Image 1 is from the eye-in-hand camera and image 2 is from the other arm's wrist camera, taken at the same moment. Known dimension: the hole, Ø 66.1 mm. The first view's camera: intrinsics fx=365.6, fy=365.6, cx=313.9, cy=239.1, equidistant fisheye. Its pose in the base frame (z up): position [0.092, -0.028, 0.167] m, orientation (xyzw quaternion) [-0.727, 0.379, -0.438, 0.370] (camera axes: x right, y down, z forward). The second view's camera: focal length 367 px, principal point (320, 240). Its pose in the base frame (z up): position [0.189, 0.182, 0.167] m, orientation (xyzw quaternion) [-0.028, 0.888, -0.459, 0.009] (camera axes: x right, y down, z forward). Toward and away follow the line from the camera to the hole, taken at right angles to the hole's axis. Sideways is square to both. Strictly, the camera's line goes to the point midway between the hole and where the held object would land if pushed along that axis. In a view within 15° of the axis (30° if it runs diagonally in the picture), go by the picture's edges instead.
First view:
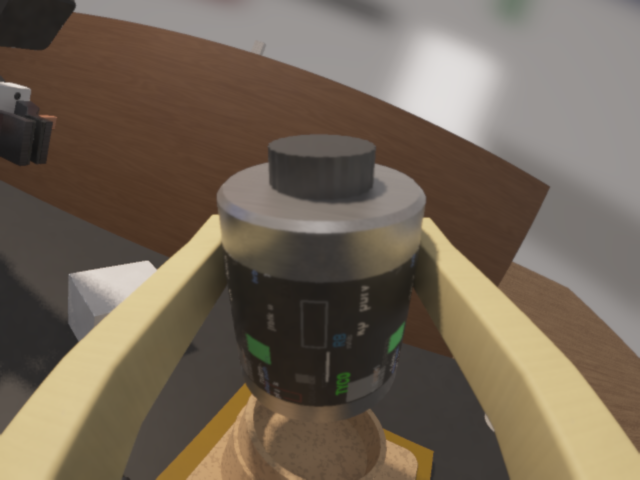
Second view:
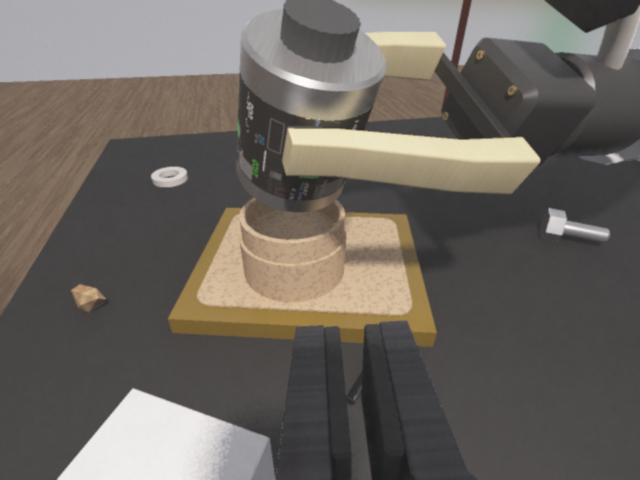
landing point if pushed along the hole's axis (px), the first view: (290, 414)
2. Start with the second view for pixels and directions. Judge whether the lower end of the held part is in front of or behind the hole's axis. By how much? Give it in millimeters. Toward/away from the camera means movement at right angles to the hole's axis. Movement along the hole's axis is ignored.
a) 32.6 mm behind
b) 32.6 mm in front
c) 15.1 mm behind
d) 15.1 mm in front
d
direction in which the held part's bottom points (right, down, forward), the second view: [-0.21, 0.58, 0.79]
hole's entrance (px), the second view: (292, 212)
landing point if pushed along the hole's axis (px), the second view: (293, 224)
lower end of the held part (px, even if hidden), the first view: (318, 362)
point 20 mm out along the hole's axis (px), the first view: (335, 401)
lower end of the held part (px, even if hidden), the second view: (291, 173)
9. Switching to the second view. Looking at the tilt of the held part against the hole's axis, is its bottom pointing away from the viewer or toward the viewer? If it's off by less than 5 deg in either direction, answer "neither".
away
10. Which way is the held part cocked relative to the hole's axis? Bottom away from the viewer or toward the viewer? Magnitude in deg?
19.1 deg away
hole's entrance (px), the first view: (319, 426)
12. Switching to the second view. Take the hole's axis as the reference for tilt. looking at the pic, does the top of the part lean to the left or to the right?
right
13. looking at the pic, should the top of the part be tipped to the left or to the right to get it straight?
left
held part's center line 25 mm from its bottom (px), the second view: (297, 140)
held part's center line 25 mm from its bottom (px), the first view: (319, 317)
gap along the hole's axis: 36.8 mm
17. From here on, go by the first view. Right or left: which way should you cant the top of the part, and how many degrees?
Right, 17.1 degrees
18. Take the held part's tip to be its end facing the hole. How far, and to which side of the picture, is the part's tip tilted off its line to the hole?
17.1° to the right
